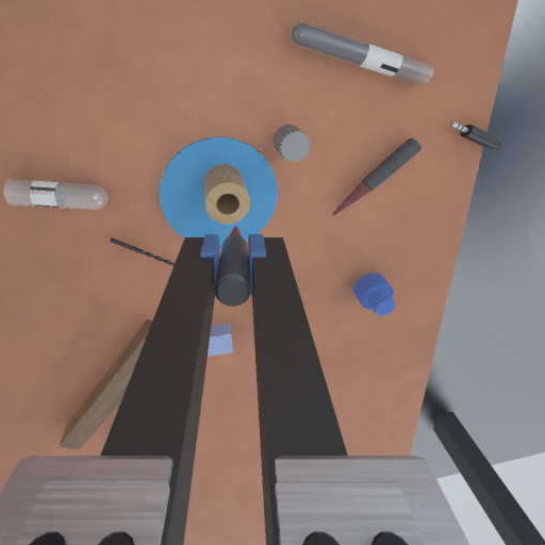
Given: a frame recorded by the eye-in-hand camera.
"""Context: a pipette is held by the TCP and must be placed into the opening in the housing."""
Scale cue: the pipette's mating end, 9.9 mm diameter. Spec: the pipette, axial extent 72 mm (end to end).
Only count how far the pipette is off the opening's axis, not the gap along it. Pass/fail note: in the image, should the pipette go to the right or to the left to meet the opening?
To the left

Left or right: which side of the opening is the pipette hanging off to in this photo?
right

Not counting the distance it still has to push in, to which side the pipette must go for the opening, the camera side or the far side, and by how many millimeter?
To the camera side, 5 mm.

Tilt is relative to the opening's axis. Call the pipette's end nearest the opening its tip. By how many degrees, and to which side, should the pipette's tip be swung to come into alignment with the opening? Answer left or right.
5 degrees, left

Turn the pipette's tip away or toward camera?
toward

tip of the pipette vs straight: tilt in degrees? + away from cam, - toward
+15°
